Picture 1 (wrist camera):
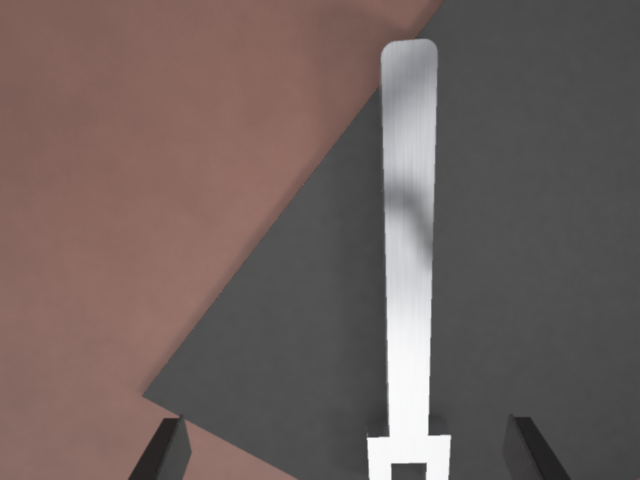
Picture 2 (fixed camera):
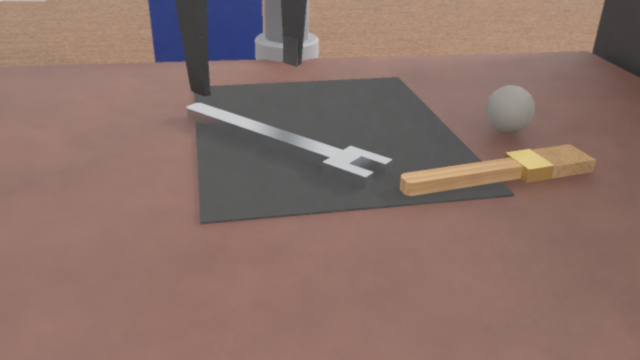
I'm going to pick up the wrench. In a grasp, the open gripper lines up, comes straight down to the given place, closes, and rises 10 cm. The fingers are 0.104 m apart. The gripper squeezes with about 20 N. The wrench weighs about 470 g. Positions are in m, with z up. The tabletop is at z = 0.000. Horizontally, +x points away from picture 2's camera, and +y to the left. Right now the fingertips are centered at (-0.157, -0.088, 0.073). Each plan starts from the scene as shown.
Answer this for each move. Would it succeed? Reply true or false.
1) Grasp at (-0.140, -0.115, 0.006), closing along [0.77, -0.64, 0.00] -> true
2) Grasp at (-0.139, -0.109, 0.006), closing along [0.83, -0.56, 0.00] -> true
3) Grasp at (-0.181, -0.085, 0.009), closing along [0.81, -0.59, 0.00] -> false
